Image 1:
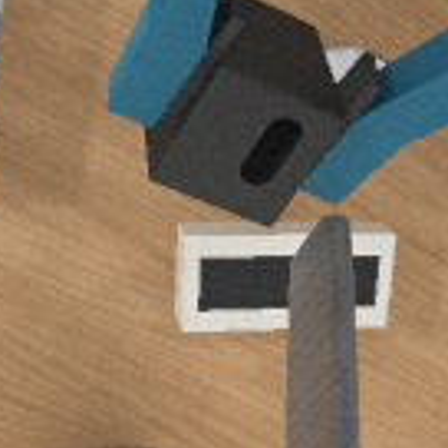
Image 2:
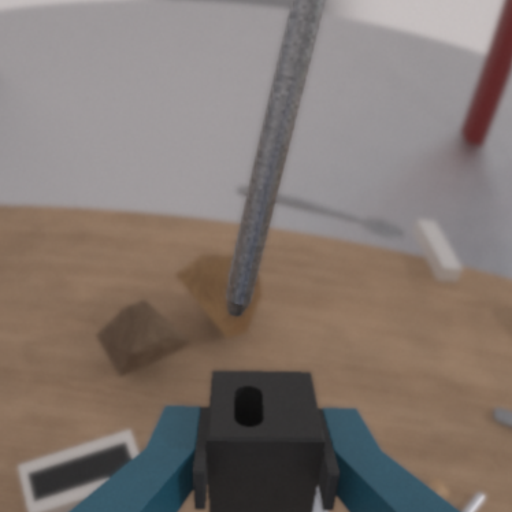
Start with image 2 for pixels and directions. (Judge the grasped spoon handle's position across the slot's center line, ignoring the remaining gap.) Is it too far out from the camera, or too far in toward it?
Too far in toward the camera, 3.2 mm.

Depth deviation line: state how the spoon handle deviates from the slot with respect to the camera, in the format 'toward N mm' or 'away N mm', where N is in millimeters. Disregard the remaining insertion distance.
toward 3.2 mm

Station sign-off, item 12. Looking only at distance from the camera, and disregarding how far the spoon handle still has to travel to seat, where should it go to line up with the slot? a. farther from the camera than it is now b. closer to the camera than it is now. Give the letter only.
a

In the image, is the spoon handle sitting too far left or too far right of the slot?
Left

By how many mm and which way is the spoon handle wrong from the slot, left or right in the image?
3.2 mm left

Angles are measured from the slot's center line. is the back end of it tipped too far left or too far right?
right

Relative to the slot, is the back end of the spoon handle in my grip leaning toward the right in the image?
Yes

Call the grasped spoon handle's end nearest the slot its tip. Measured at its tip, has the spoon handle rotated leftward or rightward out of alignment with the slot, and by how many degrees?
Leftward, 11°
